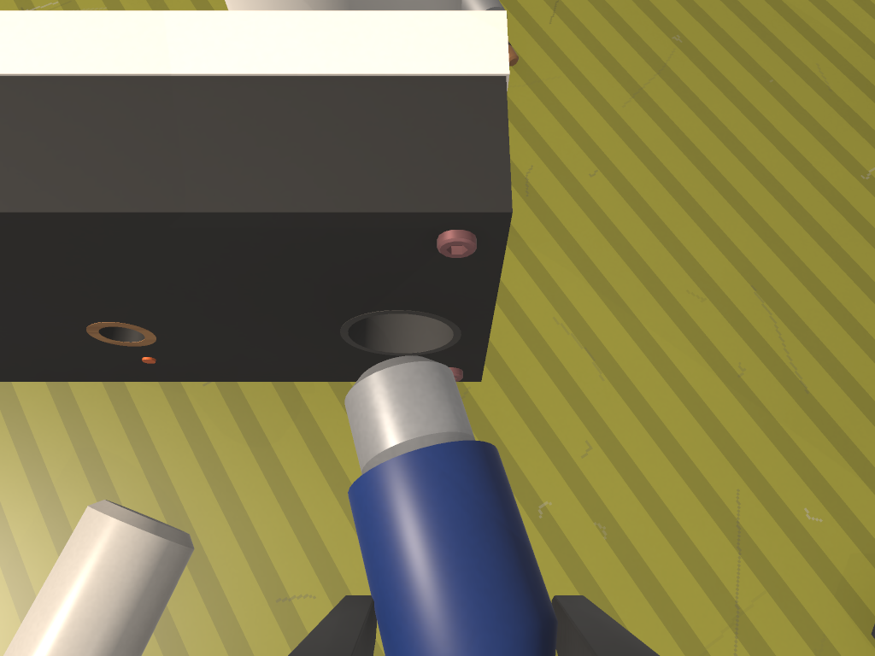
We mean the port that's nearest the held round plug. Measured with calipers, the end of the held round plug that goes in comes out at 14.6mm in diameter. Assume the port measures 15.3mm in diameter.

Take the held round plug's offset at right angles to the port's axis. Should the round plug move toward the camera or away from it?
away

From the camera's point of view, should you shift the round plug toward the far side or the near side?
The far side

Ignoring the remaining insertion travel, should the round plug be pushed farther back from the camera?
Yes.

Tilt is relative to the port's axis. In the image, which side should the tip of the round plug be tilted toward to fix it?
Right

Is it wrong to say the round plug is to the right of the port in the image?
Yes

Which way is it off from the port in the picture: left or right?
Left

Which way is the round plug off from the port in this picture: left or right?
left

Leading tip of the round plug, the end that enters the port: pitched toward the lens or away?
Away
